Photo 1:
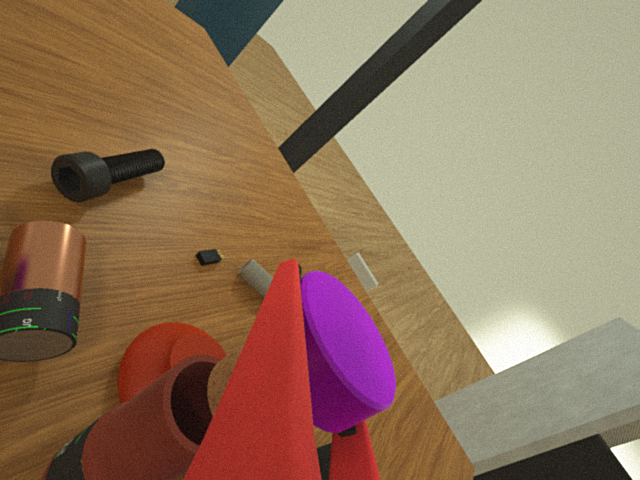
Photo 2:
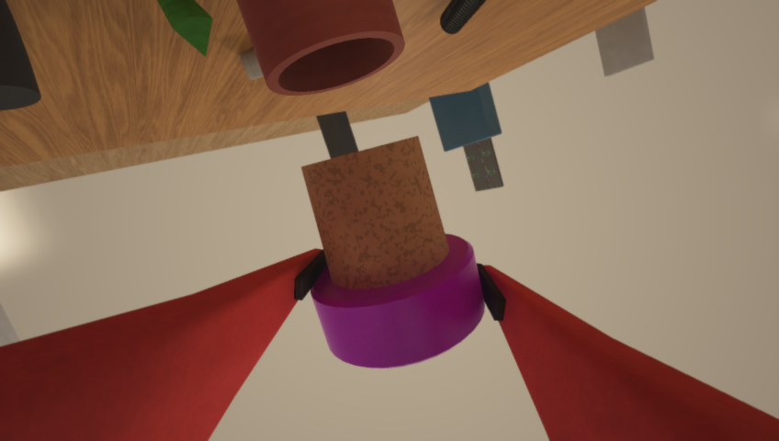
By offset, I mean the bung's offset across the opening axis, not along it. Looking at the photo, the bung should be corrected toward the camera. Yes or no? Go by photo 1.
No
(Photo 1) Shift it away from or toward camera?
Away
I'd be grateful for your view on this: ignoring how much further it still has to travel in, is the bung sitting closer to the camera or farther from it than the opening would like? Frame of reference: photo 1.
closer
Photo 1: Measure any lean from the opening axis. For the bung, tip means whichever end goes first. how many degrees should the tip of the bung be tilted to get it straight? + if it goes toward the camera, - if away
-5°
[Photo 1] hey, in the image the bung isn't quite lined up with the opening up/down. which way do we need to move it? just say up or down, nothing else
up
